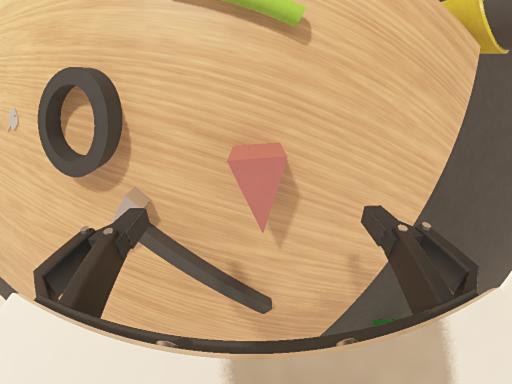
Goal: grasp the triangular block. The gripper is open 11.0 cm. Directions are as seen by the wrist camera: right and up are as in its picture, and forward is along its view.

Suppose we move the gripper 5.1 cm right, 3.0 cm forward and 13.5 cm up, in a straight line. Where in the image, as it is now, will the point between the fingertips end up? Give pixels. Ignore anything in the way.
(321, 33)

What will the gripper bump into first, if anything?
Nothing

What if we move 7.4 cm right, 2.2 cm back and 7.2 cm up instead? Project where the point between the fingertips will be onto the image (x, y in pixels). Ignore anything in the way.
(402, 72)

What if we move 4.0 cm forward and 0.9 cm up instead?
(255, 196)

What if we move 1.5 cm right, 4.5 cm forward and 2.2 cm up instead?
(277, 177)

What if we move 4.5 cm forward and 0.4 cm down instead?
(255, 215)

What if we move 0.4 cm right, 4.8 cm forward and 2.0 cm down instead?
(261, 238)

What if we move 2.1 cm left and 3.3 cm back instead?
(191, 227)

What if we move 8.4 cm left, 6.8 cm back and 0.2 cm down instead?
(0, 235)
